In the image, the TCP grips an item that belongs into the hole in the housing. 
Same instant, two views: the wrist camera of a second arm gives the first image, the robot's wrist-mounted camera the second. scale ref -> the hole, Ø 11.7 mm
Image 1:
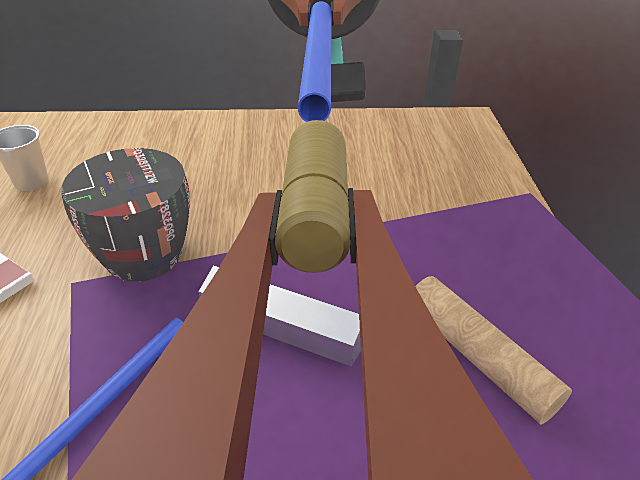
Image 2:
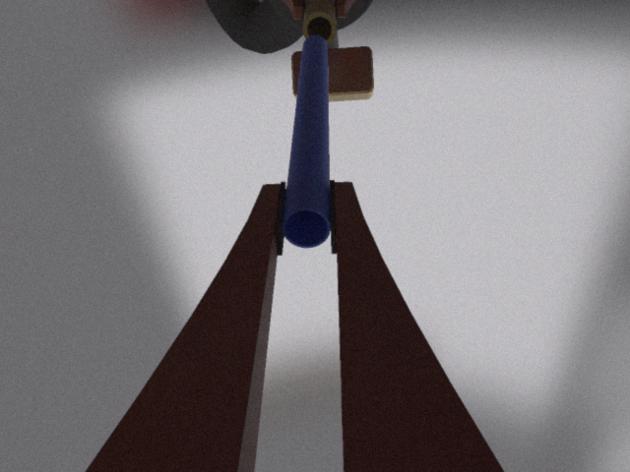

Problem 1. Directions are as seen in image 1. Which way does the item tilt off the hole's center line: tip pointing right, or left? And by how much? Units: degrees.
0°
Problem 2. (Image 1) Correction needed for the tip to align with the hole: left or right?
Right
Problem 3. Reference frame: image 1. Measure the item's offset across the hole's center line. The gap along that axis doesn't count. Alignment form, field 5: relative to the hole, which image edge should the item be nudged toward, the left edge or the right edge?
Right edge
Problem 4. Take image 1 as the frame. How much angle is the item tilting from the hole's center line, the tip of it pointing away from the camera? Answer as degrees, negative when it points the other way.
0
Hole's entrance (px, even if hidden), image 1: (317, 147)
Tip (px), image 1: (314, 108)
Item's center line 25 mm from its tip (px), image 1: (316, 83)
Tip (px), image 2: (315, 47)
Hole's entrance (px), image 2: (319, 29)
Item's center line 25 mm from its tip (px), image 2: (314, 66)
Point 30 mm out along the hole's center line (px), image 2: (319, 48)
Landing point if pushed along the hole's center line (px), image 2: (315, 30)
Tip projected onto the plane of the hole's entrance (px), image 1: (311, 146)
